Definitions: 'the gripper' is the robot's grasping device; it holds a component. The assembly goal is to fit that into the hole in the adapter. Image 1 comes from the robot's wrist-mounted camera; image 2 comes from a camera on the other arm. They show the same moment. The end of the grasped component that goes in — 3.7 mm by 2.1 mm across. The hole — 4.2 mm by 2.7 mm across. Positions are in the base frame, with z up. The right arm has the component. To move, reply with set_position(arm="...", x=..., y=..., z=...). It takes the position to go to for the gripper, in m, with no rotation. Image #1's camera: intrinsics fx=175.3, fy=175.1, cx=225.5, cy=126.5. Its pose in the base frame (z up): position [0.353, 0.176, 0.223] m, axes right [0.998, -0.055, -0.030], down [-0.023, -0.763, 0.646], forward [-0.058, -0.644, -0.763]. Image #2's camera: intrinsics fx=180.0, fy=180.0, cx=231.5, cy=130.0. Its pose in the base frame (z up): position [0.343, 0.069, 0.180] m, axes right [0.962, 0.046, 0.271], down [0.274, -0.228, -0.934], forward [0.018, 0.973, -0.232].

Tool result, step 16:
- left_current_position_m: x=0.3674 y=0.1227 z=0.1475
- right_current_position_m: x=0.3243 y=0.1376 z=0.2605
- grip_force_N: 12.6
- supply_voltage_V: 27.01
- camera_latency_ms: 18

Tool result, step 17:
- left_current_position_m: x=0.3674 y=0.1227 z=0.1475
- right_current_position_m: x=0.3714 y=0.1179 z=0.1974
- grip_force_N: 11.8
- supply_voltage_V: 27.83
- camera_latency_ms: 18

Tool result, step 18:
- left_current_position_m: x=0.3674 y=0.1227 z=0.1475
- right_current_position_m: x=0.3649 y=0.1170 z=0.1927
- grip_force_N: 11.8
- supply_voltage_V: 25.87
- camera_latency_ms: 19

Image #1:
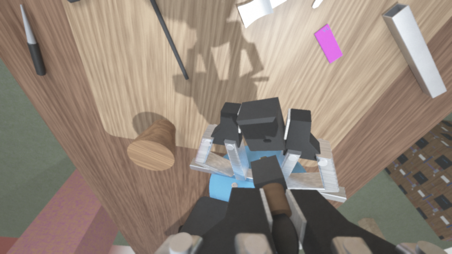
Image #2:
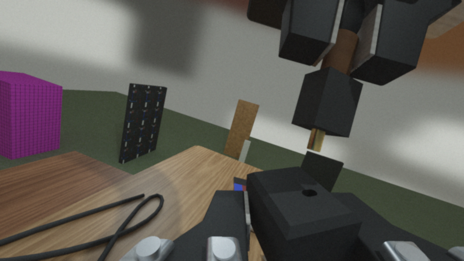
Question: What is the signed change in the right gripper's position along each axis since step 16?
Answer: x=0.0406 y=-0.0206 z=-0.0678
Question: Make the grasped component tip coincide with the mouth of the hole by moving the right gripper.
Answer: set_position(arm="right", x=0.3683, y=0.1170, z=0.1813)
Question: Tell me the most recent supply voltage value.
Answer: 25.87 V
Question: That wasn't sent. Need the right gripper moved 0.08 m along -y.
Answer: set_position(arm="right", x=0.3649, y=0.0370, z=0.1927)
